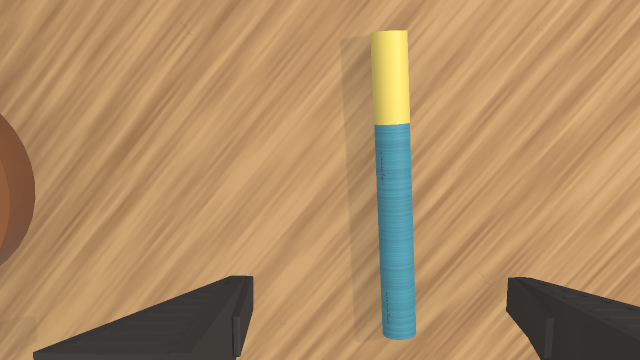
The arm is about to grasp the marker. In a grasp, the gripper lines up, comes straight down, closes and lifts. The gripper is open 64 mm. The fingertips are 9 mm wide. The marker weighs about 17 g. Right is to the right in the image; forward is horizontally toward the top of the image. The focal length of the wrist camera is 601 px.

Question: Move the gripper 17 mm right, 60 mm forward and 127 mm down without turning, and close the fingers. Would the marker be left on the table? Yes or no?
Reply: No
